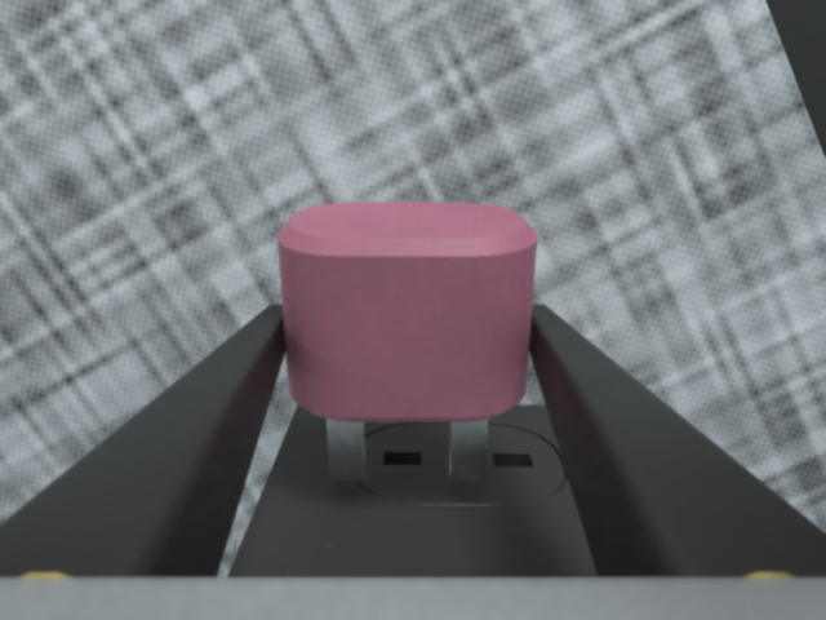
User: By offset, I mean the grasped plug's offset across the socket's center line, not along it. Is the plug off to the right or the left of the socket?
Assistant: It's off to the left.
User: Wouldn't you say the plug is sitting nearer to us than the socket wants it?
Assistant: Yes
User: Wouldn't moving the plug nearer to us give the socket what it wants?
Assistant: No
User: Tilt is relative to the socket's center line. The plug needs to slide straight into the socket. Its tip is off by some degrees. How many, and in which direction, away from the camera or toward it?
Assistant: 7 degrees, away from the camera.
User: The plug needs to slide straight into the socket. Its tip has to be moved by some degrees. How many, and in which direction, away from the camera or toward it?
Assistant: 7 degrees, toward the camera.
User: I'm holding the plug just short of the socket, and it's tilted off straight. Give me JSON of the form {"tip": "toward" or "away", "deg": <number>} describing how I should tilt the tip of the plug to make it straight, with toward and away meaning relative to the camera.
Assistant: {"tip": "toward", "deg": 7}
